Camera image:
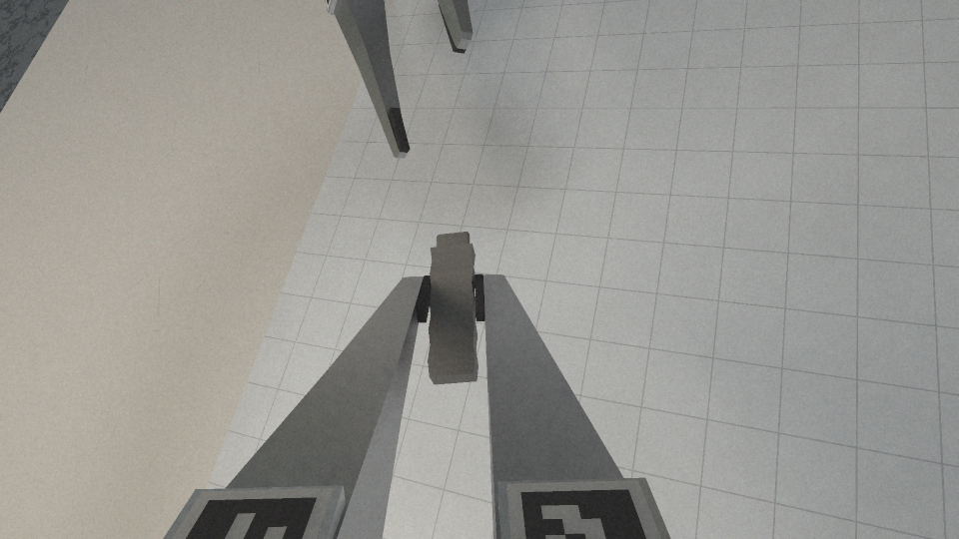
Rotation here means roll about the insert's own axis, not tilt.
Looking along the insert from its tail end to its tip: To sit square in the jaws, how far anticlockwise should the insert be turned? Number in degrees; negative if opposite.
-7

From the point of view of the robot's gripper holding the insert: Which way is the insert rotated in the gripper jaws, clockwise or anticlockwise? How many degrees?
Anticlockwise, 7°

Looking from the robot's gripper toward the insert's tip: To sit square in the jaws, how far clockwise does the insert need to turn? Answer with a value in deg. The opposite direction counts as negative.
7
